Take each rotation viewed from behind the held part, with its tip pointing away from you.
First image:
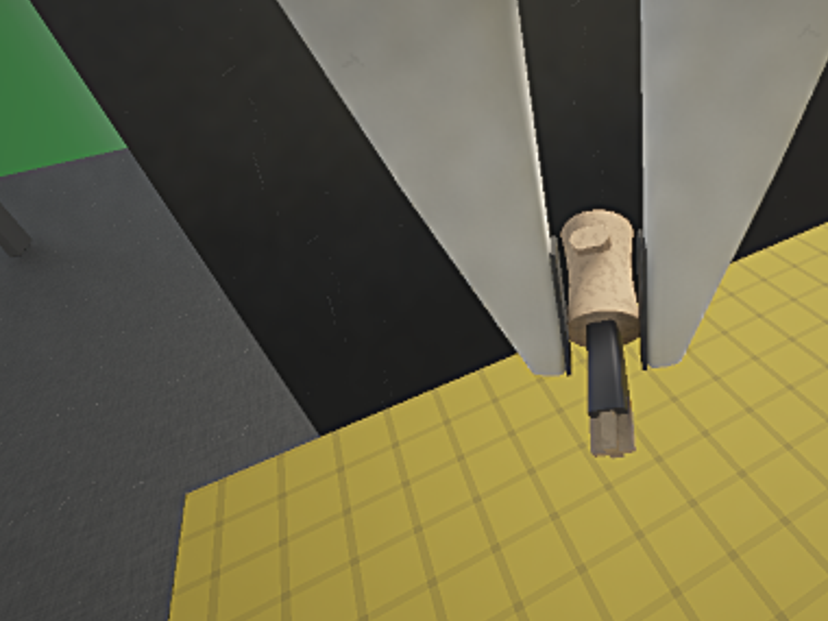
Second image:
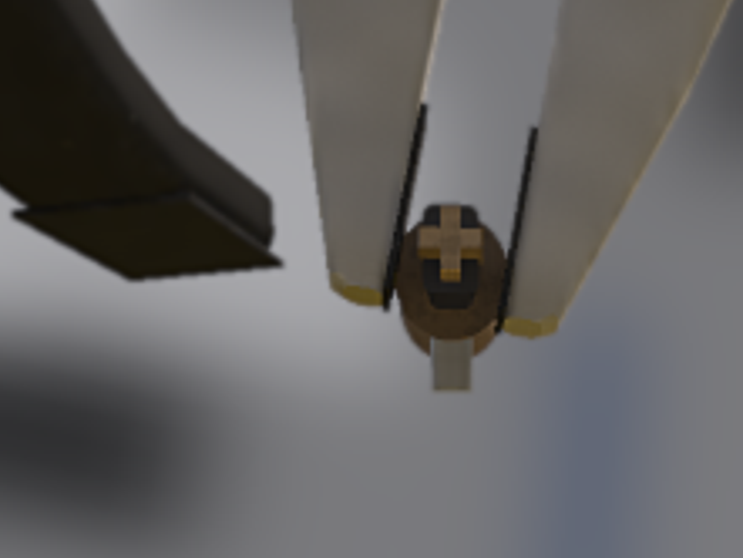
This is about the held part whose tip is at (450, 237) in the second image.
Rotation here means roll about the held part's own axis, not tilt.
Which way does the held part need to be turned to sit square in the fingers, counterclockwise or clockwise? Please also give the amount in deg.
Counterclockwise, 10.3°
